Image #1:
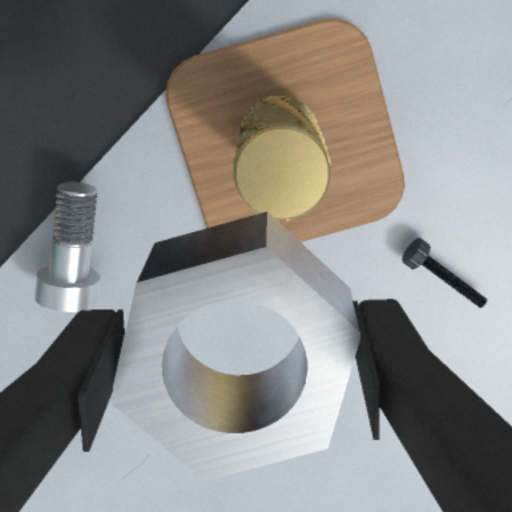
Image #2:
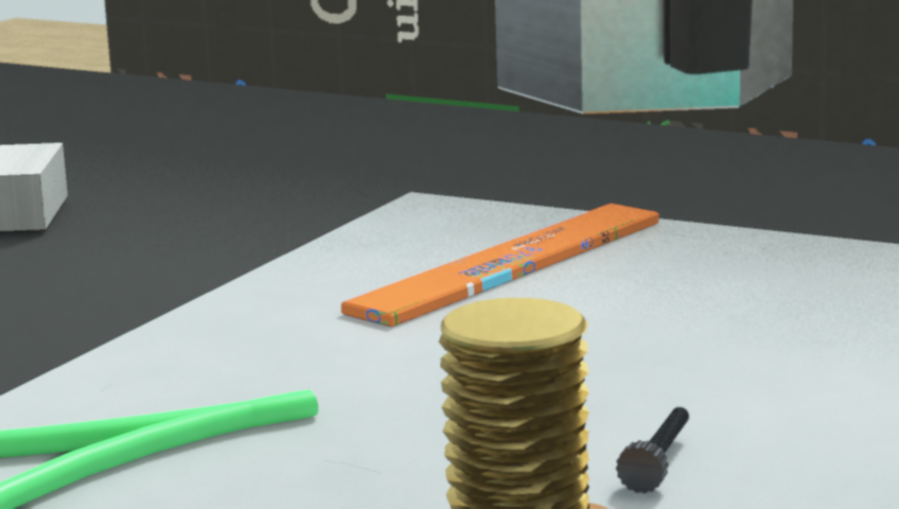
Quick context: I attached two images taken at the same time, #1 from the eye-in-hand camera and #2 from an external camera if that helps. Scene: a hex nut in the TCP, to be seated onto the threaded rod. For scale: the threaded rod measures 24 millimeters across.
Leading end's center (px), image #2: (644, 82)
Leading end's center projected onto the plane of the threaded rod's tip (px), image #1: (245, 251)
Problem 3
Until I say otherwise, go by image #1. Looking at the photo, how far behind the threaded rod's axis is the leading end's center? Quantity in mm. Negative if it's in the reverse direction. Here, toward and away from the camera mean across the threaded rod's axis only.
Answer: 19.4
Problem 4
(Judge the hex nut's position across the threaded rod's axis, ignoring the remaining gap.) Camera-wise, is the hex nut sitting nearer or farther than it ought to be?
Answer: farther
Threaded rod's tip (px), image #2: (512, 318)
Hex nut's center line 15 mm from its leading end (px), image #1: (236, 353)
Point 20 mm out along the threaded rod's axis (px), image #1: (283, 197)
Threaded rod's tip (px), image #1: (282, 174)
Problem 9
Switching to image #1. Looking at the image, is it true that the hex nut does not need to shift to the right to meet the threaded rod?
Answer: No
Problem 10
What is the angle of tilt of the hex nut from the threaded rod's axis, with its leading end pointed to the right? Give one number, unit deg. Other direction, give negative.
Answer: 0
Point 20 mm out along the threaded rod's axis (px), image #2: (509, 196)
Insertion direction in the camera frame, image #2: [0.04, 0.96, 0.29]
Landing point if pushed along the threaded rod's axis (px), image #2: (646, 321)
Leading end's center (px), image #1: (239, 317)
